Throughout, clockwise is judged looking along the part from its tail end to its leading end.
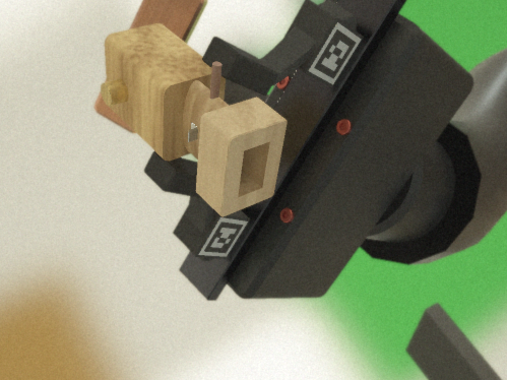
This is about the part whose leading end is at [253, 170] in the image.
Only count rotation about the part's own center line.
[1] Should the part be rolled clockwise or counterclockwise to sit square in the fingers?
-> counterclockwise
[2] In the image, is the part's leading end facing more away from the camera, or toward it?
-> toward
